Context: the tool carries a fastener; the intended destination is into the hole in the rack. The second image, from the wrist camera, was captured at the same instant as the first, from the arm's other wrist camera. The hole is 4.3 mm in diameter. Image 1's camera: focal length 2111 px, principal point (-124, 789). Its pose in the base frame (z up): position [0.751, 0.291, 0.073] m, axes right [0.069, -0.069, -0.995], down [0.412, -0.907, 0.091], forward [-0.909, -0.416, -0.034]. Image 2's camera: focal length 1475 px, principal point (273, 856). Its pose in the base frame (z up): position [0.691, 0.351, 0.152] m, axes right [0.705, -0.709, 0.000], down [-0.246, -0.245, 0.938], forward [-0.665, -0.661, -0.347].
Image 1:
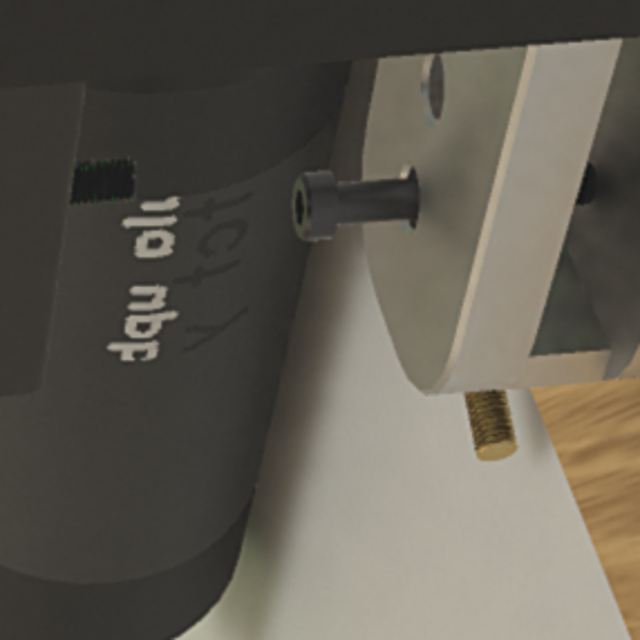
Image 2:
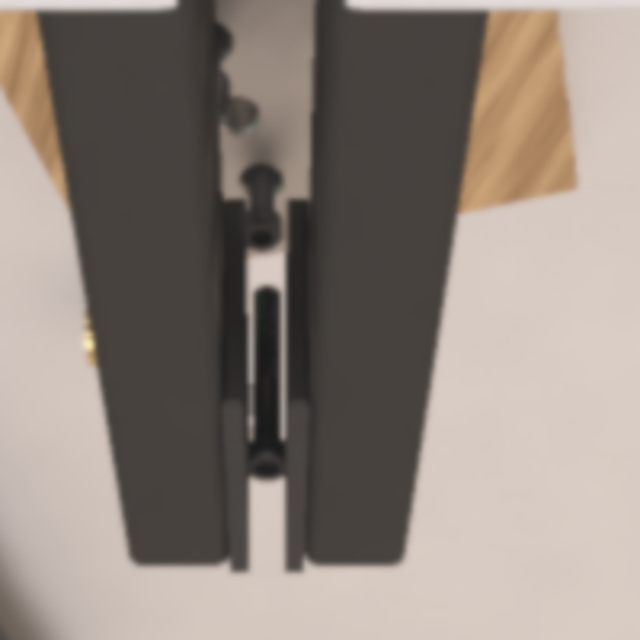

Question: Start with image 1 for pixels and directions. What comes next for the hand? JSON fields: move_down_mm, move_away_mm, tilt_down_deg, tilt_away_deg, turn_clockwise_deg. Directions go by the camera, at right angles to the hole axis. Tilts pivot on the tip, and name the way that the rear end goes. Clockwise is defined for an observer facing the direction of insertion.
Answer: {"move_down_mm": -4.3, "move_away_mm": -0.5, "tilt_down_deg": 0, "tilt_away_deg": 0, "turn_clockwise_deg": 0}
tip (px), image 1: (133, 178)
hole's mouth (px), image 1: (432, 87)
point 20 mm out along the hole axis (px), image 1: (137, 111)
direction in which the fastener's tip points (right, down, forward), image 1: [1.00, -0.09, 0.03]
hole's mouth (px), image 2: (236, 115)
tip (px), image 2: (267, 294)
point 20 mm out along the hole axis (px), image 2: (234, 270)
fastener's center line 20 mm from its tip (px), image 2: (266, 462)
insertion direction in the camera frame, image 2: [0.00, -0.94, 0.35]
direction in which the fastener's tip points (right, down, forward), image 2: [0.00, -0.94, 0.35]
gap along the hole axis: 20.4 mm
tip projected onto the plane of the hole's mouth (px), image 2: (267, 138)
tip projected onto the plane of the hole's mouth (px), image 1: (430, 154)
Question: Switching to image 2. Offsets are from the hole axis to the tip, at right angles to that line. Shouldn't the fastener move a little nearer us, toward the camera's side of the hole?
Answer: Yes
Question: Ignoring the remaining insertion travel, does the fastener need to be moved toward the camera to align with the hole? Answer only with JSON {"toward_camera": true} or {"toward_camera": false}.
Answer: {"toward_camera": true}
